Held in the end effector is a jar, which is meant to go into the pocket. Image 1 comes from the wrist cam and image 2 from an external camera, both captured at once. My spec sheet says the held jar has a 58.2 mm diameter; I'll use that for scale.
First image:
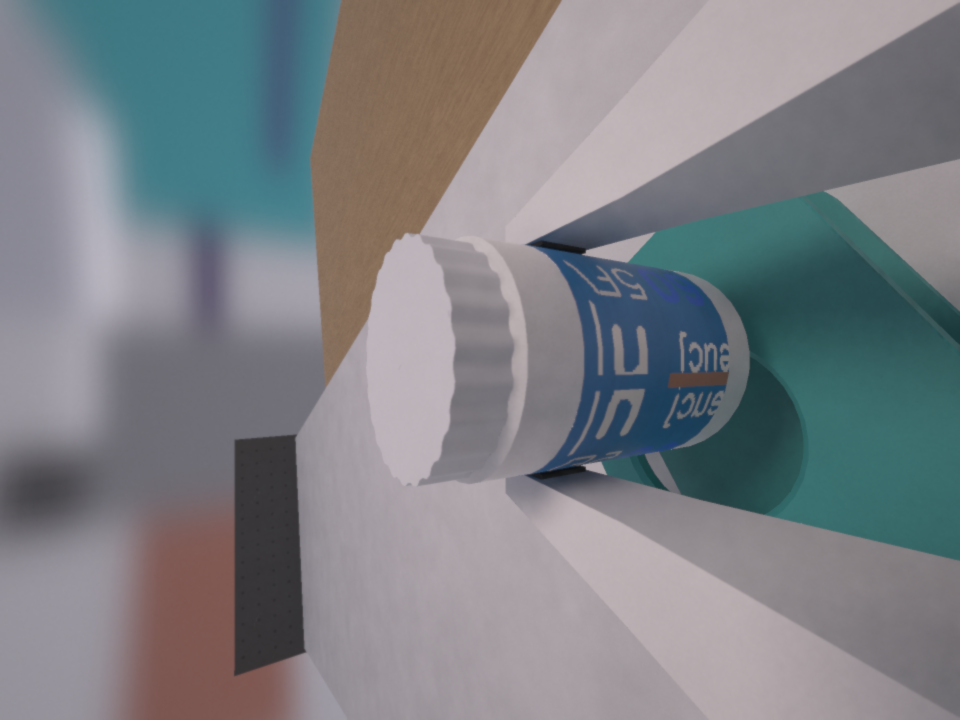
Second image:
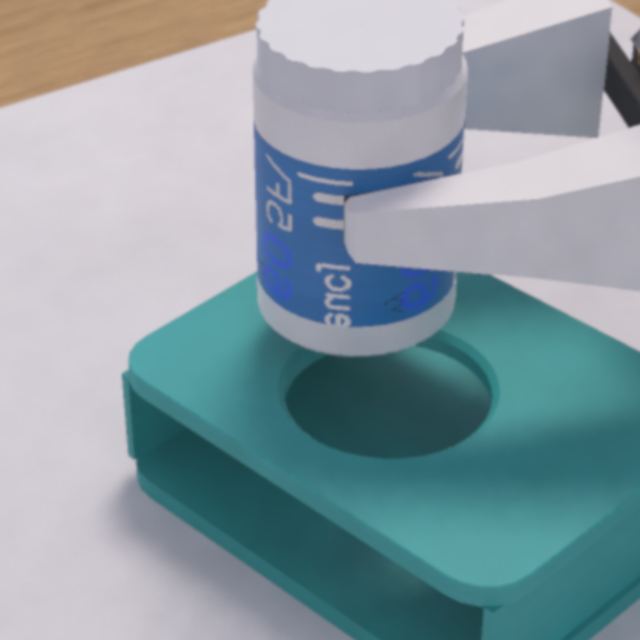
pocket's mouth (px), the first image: (697, 431)
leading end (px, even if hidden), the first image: (660, 359)
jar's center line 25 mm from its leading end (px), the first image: (608, 359)
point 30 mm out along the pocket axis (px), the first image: (639, 439)
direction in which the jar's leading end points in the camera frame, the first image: [0.86, 0.00, 0.51]
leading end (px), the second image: (355, 301)
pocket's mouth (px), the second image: (388, 386)
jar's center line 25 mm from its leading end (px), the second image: (356, 230)
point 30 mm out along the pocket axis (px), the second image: (390, 303)
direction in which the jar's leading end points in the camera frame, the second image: [0.04, 0.77, 0.63]
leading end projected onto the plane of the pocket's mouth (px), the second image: (355, 339)
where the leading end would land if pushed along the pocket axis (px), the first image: (686, 359)

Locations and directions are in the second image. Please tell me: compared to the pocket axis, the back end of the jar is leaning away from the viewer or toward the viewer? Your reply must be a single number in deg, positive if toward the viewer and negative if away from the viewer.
0

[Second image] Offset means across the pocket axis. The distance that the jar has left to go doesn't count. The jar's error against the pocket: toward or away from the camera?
Away

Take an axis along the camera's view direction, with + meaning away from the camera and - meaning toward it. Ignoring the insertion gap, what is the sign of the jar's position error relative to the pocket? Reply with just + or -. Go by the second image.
+
